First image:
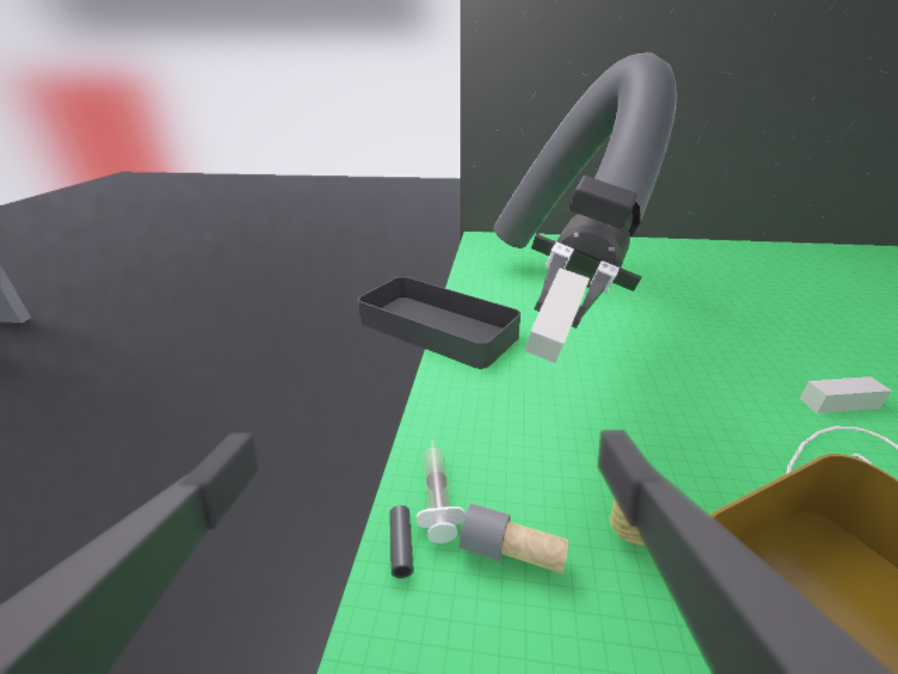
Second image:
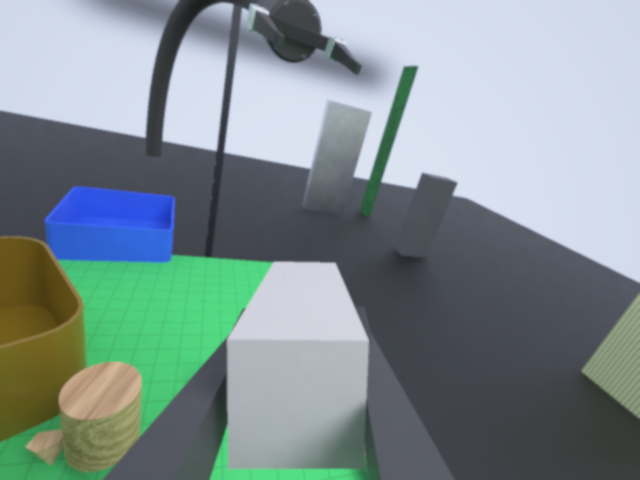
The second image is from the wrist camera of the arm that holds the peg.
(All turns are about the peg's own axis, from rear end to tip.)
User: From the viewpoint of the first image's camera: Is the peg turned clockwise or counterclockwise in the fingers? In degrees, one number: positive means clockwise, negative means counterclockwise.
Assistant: -2.4
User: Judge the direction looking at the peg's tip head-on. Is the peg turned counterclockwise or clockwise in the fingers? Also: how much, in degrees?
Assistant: Counterclockwise, 2.4 deg
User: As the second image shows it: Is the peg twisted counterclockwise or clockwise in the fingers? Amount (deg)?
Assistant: Clockwise, 2.4 deg
